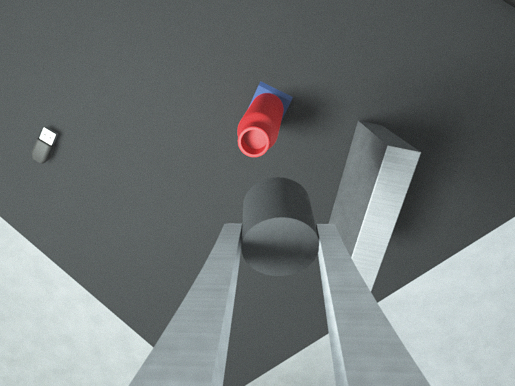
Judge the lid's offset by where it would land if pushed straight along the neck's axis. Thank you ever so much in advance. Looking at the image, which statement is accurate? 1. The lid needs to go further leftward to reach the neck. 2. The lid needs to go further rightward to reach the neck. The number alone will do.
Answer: 1
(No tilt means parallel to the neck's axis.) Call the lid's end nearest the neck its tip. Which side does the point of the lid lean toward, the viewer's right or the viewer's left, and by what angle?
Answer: The viewer's left, 9°
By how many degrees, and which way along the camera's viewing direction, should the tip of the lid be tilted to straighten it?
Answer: 6° away from the camera
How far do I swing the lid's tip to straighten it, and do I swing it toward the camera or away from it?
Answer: 6°, away from the camera
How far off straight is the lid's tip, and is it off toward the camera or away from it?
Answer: 6°, toward the camera
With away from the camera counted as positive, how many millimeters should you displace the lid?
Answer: 8.1 mm
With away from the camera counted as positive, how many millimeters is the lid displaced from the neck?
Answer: -8.1 mm
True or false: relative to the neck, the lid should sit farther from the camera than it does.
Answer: True
